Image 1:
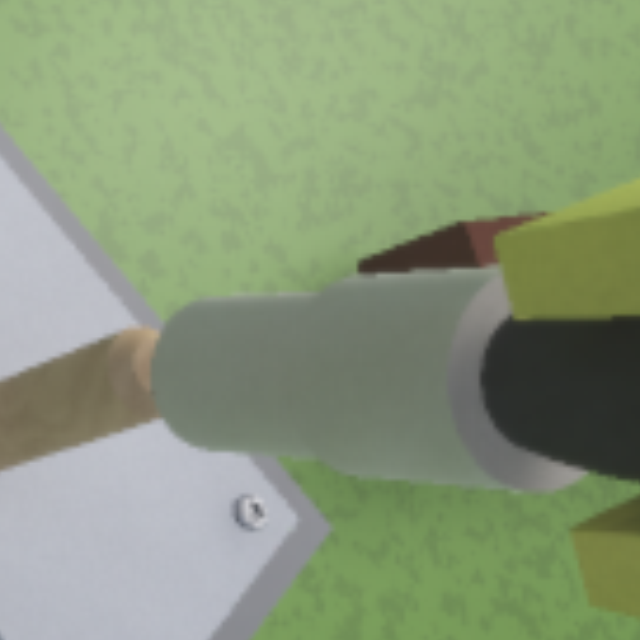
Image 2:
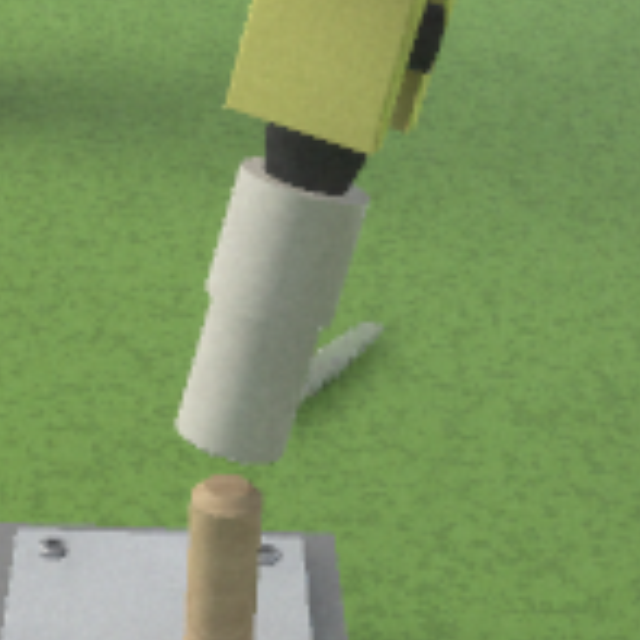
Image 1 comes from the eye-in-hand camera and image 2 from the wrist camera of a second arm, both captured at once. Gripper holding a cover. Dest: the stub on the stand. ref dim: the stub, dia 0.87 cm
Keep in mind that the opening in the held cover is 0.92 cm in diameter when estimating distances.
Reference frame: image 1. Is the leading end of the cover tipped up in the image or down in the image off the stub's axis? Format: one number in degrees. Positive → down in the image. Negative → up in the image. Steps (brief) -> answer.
Leading end at [214, 373]
30 mm back along its center line: [498, 377]
If it were straight, that would be at [513, 269]
The difference has a component of 96.4 px down in the image
At about 14.46 px/mm, that's 96.4 / 14.46 = 6.7 mm
Its tail end leans asin(6.7 / 30) = 13° that way, so its leading end points up in the image
Answer: -13

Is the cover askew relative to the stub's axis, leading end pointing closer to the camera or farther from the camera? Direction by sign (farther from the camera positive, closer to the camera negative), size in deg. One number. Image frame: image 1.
9

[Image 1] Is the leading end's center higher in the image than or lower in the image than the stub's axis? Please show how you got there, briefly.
Leading end at [214, 373], stub at [159, 368]
Gap along the axis ≈ 5.0 mm
Pushed straight on, it lands at [175, 387]
Its miss has a component of 23.4 px down in the image
Scale that way ≈ 11.26 px/mm
Offset = 23.4 / 11.26 = 2.1 mm
Answer: lower
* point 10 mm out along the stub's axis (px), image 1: [239, 338]
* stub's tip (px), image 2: [227, 485]
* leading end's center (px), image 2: [229, 440]
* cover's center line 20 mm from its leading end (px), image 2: [274, 286]
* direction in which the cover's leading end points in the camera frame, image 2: [-0.26, 0.94, 0.22]
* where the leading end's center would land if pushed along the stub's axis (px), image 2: [227, 475]
